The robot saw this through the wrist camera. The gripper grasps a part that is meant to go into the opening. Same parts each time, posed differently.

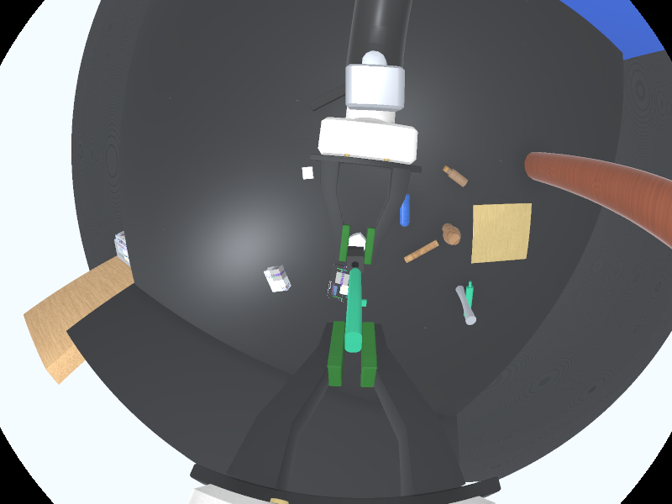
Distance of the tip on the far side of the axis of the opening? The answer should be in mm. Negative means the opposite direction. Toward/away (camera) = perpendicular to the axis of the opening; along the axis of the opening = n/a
0.0
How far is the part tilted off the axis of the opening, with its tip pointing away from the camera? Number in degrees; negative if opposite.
0
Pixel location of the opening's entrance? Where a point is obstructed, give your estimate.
x=355, y=264
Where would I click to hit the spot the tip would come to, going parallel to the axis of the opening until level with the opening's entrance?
x=355, y=264
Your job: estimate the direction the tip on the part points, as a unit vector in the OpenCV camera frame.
[0.08, -0.37, 0.93]

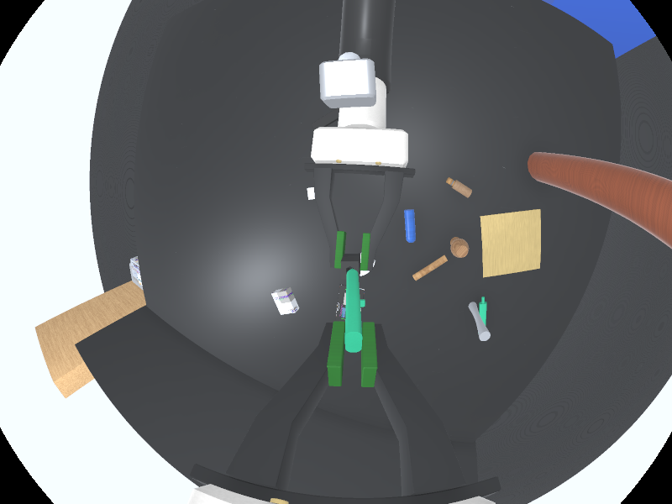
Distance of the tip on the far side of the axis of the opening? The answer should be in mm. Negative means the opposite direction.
0.1
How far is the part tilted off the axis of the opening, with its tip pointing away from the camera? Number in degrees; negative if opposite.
-5
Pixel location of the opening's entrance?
x=350, y=270
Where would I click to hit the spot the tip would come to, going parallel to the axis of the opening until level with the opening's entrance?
x=352, y=271
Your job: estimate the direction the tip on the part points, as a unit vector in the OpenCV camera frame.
[0.05, -0.35, 0.93]

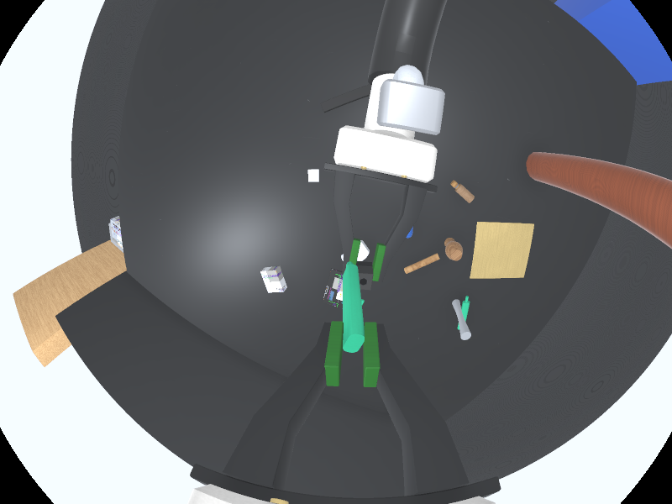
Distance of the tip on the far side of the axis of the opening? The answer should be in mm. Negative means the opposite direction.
-16.6
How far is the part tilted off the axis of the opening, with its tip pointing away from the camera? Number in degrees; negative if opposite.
-4
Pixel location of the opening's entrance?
x=363, y=281
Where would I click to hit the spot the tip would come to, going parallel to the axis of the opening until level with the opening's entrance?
x=349, y=263
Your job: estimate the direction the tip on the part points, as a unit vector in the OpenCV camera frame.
[0.02, -0.44, 0.90]

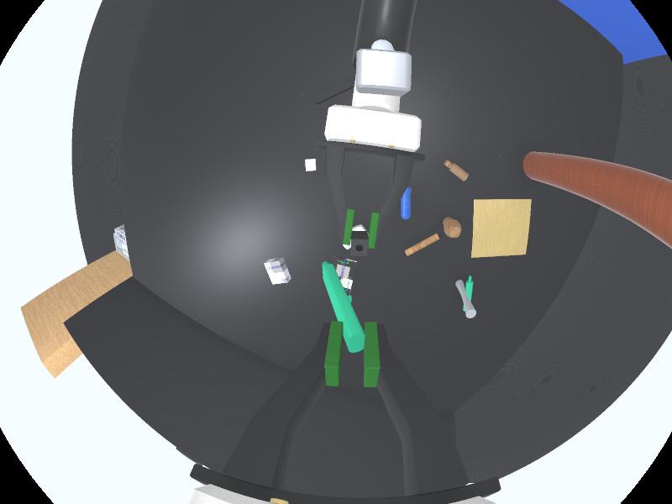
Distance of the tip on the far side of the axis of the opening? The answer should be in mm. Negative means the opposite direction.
9.2
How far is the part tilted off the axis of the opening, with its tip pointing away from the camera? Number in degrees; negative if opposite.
-3
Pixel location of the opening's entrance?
x=359, y=248
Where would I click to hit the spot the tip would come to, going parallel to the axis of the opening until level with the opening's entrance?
x=328, y=253
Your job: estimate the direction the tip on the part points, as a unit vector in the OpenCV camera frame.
[-0.24, -0.44, 0.87]

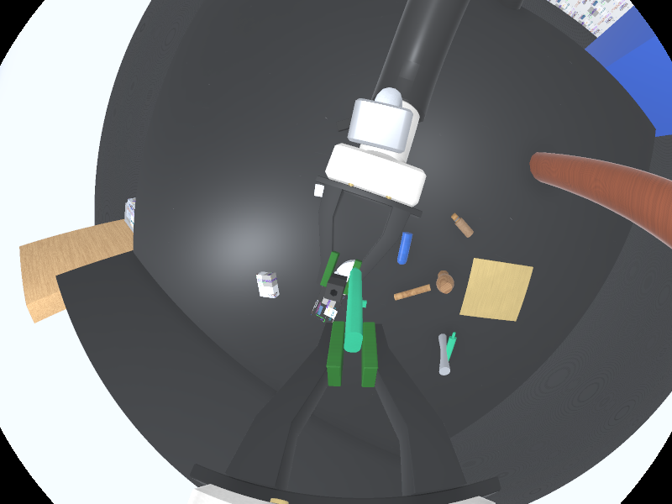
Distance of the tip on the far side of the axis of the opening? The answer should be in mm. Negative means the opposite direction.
-26.4
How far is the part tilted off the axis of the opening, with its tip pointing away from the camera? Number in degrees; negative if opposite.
-4
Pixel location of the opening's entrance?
x=333, y=292
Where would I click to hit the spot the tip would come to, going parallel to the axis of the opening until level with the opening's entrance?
x=355, y=270
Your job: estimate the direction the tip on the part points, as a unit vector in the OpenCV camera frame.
[0.08, -0.37, 0.93]

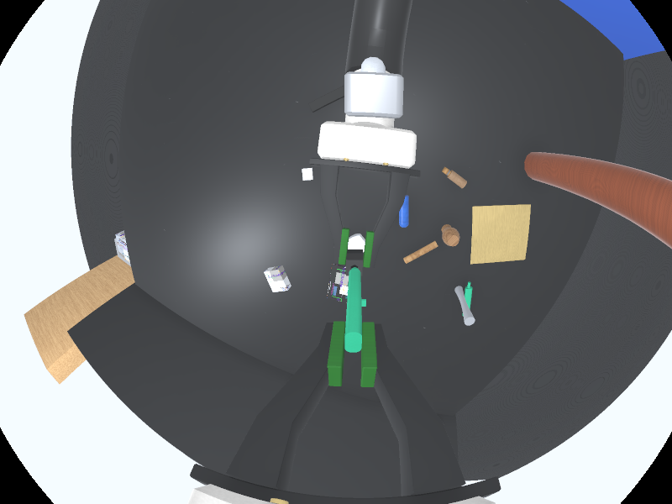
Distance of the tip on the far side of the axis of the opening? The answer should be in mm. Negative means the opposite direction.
-4.4
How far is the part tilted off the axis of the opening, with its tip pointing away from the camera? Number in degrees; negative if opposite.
0
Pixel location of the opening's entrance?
x=354, y=268
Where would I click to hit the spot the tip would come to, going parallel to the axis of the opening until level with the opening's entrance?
x=355, y=263
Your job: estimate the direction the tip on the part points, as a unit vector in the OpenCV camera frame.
[0.07, -0.37, 0.93]

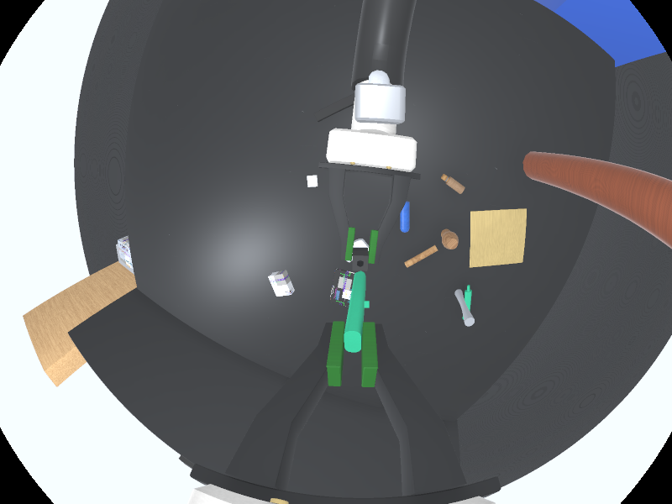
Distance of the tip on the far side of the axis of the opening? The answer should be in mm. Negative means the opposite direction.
-2.3
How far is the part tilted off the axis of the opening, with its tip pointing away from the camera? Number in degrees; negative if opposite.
0
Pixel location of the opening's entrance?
x=360, y=263
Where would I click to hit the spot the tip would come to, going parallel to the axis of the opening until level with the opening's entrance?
x=360, y=261
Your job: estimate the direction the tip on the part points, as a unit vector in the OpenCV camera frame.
[0.14, -0.33, 0.93]

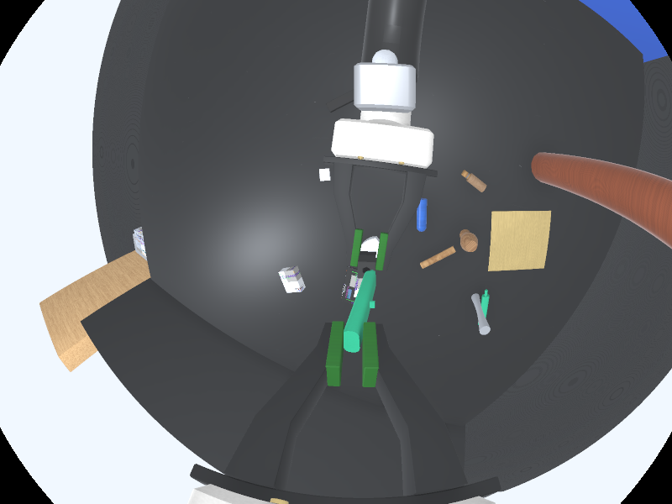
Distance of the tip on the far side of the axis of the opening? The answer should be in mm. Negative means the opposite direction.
-0.9
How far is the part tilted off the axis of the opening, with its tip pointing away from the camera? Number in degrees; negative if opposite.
0
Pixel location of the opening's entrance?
x=366, y=270
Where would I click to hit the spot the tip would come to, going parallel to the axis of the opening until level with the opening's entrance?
x=372, y=270
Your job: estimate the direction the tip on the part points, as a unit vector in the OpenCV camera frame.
[0.26, -0.34, 0.90]
